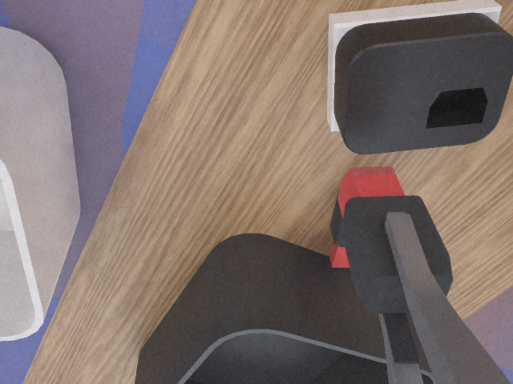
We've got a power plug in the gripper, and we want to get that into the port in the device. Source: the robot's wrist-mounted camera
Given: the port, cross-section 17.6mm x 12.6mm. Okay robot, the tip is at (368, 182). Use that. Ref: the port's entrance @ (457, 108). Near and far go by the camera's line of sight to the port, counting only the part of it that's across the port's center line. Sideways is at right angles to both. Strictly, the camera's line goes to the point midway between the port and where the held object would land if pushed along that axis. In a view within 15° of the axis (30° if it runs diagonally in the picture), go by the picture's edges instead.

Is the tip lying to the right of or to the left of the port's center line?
Left

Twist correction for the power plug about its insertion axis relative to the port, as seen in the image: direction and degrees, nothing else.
counterclockwise 4°

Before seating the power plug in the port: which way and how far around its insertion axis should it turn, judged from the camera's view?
counterclockwise 4°

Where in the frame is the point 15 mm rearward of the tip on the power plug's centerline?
(380, 217)

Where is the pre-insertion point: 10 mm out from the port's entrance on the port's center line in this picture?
(471, 125)

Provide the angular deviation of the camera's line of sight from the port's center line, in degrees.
40 degrees

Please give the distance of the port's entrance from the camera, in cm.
15.4 cm

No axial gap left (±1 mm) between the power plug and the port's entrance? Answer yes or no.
No

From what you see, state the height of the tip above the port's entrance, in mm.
17 mm

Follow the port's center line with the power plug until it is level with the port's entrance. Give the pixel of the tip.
(355, 150)

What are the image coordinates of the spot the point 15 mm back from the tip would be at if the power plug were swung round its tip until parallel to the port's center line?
(382, 218)

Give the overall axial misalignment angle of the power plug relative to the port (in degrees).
2 degrees
